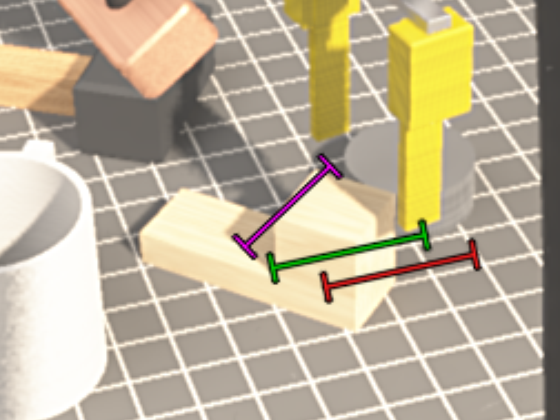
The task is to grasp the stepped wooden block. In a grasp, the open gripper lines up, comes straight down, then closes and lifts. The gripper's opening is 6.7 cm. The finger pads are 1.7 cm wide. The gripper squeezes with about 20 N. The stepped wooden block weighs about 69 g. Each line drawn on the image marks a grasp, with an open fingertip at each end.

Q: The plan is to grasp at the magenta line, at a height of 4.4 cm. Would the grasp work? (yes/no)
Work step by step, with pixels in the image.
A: Open fingertips: (244, 246) and (329, 166)
Way in: clear.
The fingers overlap it by 0.6 cm from their tips.
Width at the pads: 3.7 cm
Once gripped, the pads press on it head-on.
Weight: about 69 g
Center of mass: (294, 248), 0.3 cm horizontally from the middle of where it's gripped
The pads can hold that.
Answer: yes
